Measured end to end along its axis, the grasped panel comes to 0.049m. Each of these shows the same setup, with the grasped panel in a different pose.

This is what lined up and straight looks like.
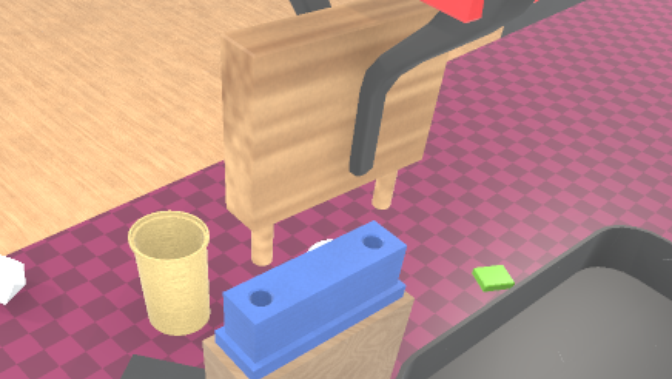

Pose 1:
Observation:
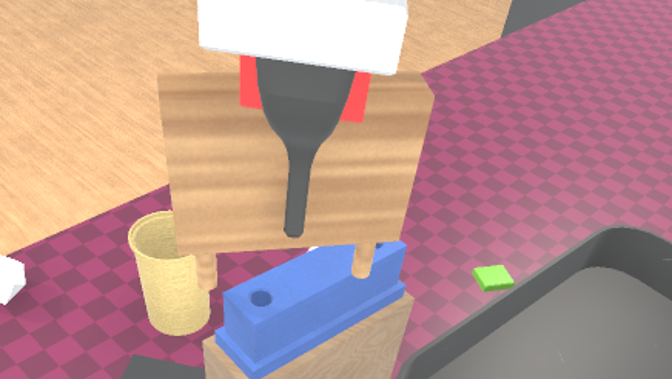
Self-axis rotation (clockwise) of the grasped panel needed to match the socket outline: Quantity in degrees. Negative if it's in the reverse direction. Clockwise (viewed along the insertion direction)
-28
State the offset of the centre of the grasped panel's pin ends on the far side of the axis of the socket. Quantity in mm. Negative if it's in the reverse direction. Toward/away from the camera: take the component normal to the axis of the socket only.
-9

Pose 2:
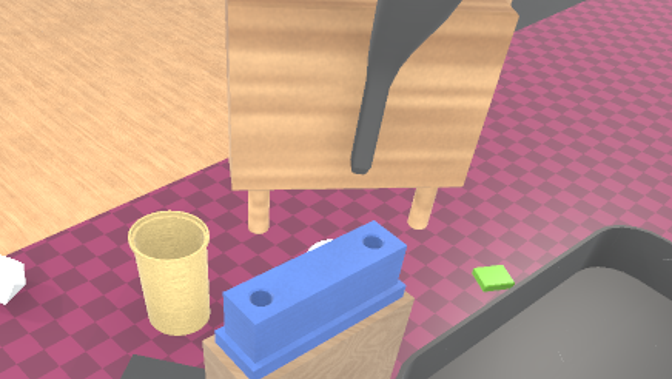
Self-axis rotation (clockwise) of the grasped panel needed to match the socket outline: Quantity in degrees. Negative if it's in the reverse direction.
-31
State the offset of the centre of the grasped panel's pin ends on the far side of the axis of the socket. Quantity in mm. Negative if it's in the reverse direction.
-3

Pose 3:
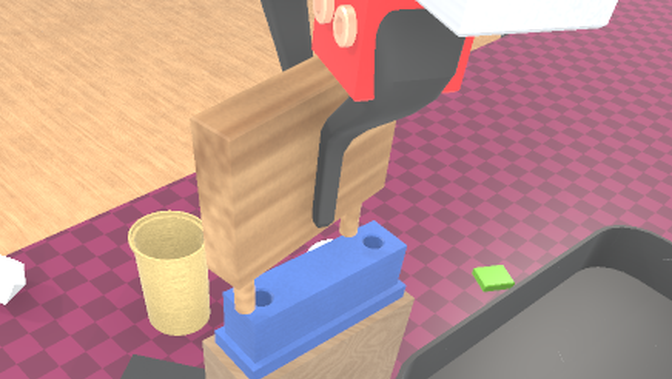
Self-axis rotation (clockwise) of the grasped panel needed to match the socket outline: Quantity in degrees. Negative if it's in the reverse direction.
9
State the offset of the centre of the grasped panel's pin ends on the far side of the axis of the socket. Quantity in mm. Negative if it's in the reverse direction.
-5

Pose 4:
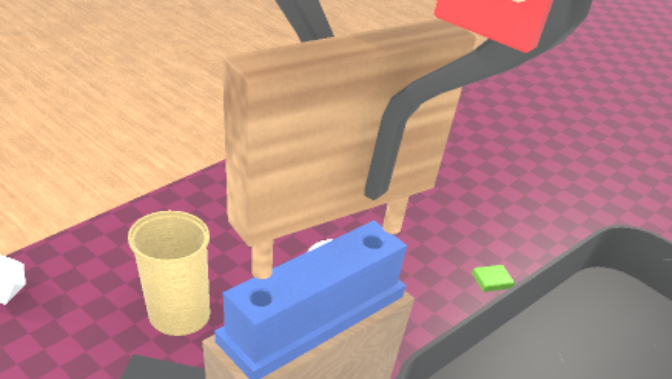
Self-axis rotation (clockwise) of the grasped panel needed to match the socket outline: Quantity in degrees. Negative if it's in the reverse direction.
-8
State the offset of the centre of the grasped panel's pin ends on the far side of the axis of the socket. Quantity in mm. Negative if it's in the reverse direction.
-2

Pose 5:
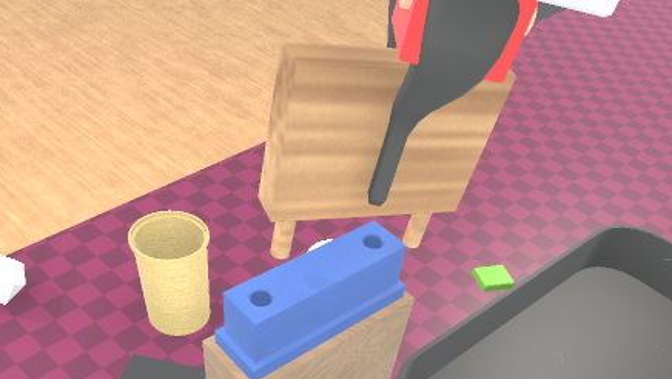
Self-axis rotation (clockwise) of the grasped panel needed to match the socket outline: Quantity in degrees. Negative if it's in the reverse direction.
-19
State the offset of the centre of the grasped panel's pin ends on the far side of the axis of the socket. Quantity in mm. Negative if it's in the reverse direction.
6

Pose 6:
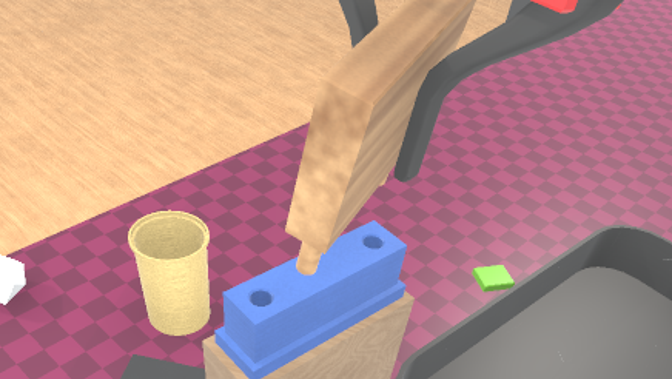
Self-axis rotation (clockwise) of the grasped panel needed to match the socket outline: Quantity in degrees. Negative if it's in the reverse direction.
22
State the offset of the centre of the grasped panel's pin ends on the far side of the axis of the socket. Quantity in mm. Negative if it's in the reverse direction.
4

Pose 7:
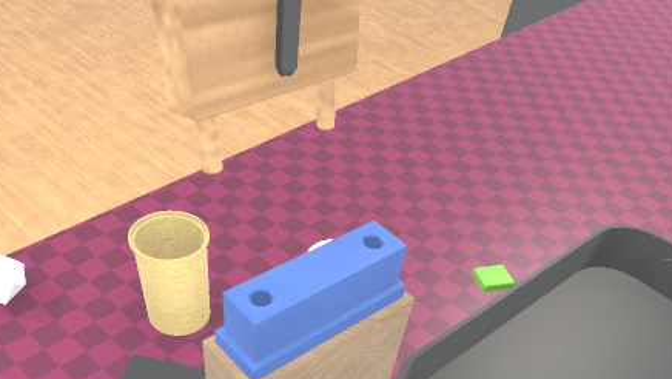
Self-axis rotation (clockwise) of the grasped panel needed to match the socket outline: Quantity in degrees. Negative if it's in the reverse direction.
6
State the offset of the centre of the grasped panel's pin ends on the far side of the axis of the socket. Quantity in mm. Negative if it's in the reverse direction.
17
